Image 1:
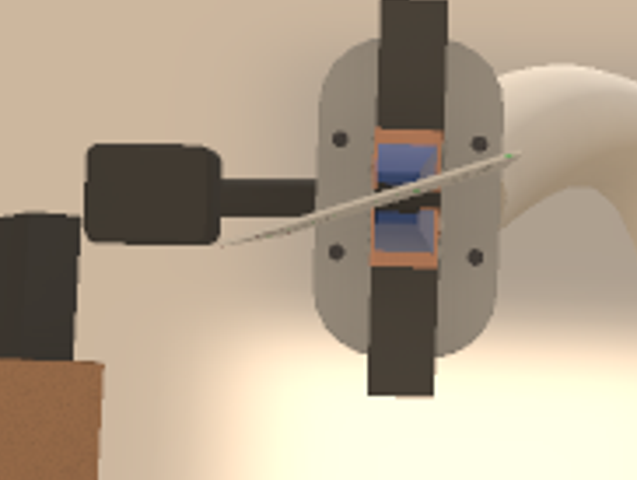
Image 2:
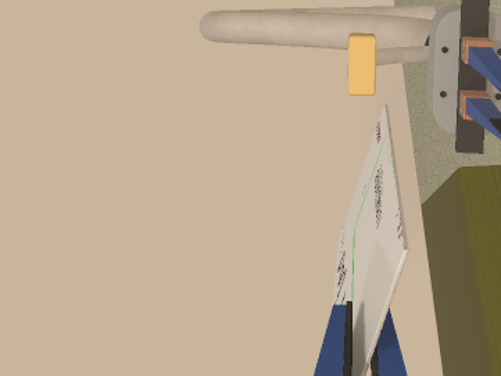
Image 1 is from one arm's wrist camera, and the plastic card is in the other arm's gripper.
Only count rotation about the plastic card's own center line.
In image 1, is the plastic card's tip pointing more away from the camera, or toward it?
toward
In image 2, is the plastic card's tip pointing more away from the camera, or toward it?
away
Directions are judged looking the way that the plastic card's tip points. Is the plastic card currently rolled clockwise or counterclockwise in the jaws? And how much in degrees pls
clockwise, 19°
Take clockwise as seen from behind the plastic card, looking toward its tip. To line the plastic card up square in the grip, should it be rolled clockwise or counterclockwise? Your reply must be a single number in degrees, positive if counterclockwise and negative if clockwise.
19
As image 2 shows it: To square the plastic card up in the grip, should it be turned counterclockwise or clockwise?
counterclockwise
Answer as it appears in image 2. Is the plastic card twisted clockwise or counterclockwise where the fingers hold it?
clockwise
